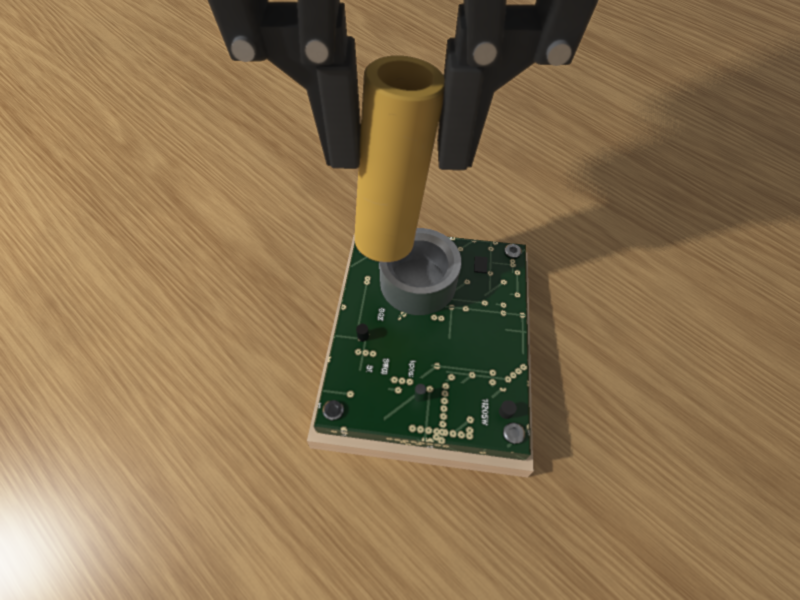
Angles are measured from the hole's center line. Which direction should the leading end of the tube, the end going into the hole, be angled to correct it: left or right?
right
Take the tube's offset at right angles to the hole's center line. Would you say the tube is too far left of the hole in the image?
Yes
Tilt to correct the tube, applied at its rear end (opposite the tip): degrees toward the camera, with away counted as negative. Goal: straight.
5°
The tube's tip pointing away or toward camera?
toward
